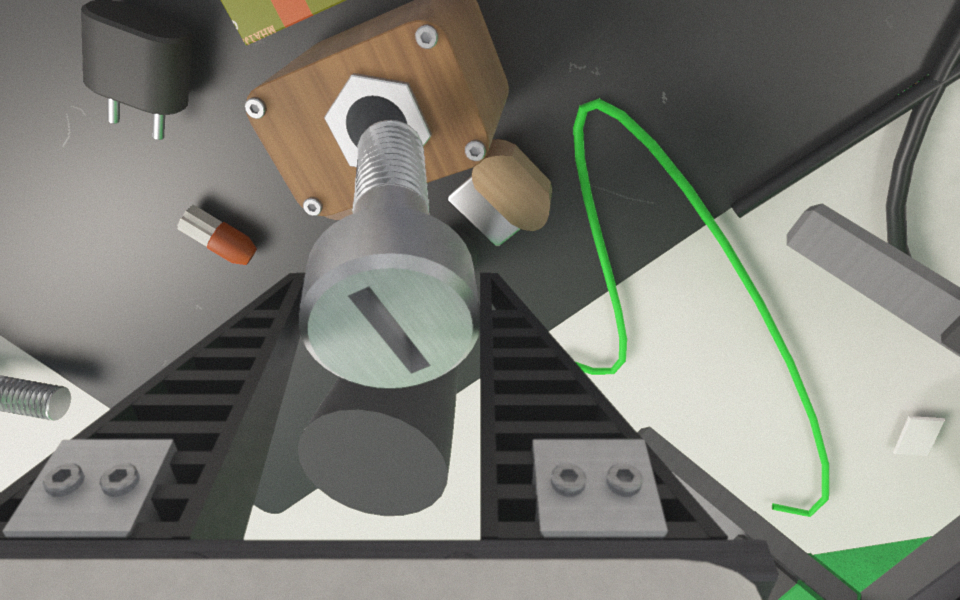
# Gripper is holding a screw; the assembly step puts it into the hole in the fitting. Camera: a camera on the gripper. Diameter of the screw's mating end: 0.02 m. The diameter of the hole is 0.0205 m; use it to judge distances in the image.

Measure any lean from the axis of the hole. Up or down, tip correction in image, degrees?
Down 6°
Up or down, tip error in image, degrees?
Up 6°
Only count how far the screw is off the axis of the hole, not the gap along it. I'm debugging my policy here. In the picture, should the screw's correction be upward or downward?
Upward
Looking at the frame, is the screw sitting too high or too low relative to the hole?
Too low
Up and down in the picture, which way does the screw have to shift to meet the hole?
Up
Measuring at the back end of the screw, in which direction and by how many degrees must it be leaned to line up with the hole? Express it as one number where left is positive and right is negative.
+14°
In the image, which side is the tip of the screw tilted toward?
Left
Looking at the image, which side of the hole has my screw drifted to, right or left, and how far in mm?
Right, 8.1 mm
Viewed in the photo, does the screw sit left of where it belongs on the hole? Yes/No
No
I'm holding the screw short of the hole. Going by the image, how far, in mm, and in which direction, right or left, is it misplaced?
8.1 mm, right
